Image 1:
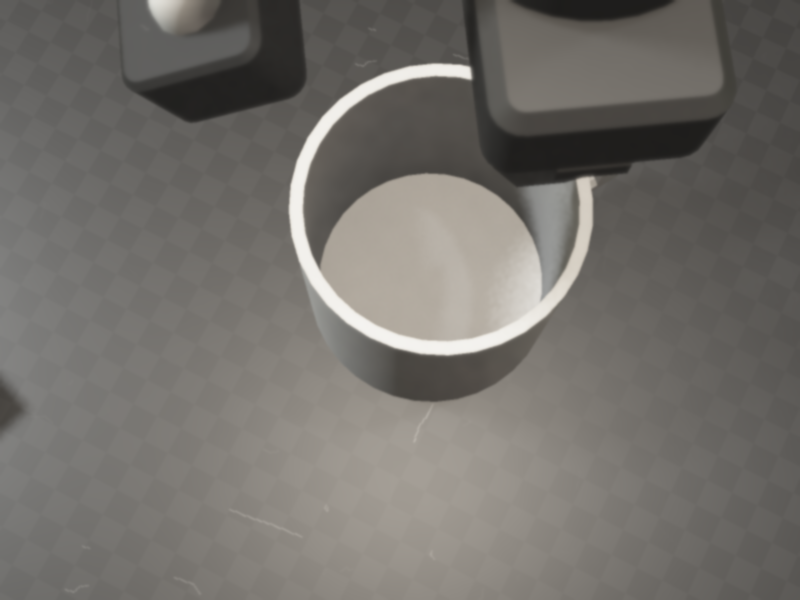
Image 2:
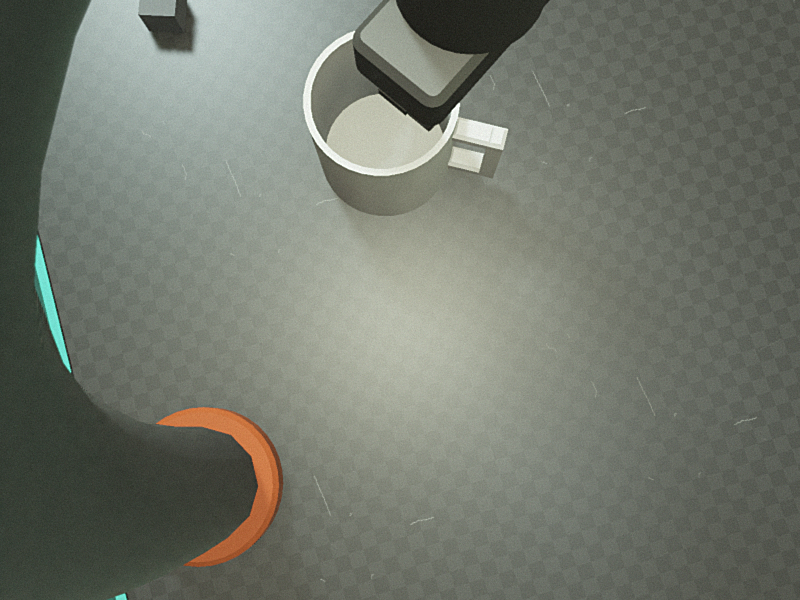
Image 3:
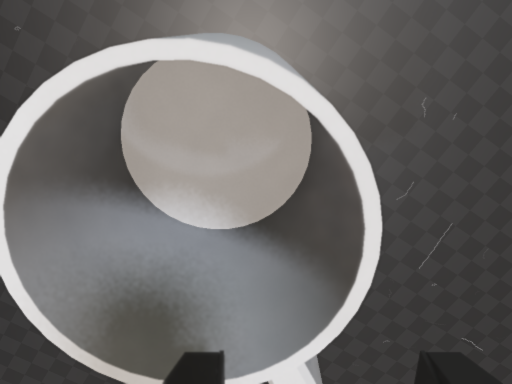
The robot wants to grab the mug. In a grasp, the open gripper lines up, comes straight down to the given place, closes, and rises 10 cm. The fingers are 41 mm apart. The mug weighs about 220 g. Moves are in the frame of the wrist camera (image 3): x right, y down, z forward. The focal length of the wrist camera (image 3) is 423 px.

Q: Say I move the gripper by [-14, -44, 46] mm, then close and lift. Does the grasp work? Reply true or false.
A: false

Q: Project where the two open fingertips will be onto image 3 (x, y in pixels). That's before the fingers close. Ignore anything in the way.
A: [191, 176] and [318, 177]
